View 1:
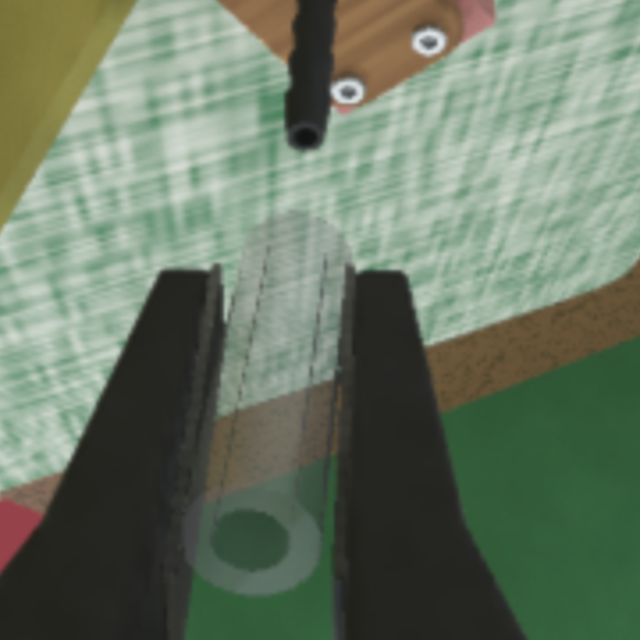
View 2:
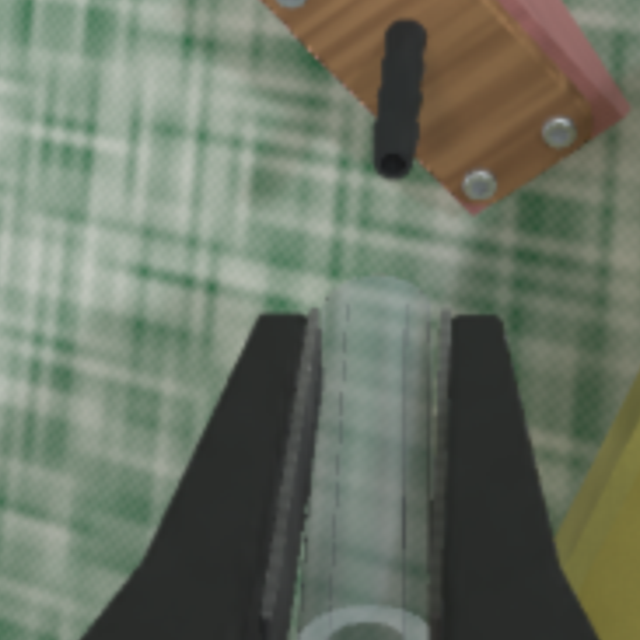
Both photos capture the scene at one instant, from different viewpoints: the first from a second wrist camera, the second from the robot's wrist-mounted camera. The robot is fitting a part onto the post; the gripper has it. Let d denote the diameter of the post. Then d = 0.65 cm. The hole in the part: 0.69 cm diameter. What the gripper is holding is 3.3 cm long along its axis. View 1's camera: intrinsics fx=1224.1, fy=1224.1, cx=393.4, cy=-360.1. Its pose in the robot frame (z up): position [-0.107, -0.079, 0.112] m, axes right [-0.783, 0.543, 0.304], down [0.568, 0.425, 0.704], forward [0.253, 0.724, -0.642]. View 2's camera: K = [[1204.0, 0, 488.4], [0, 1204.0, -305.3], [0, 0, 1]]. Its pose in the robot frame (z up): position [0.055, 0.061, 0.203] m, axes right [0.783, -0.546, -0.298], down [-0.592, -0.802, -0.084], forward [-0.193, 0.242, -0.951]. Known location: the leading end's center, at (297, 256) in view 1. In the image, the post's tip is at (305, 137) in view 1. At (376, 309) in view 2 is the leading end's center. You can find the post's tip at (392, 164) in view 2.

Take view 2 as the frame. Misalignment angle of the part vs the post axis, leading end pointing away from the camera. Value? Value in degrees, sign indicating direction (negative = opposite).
-8.8

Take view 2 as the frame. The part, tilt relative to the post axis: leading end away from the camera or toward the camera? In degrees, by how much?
toward, 8.8°

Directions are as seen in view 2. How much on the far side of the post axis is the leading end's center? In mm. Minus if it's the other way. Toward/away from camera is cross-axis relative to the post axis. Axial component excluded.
3

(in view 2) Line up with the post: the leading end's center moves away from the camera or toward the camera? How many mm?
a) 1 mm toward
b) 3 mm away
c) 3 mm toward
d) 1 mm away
c
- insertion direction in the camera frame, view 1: [0.00, -0.41, 0.91]
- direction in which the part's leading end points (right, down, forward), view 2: [-0.05, -0.46, 0.89]
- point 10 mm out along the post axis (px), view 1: (300, 201)
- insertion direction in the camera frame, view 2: [0.00, -0.32, 0.95]
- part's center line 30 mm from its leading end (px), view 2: (367, 602)

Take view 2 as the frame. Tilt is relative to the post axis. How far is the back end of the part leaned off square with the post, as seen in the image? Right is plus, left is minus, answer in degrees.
3.8°
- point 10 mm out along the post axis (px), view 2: (387, 219)
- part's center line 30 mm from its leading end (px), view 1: (256, 505)
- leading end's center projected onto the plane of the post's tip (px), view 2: (389, 184)
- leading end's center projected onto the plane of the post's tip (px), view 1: (308, 118)
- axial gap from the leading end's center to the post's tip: 20 mm
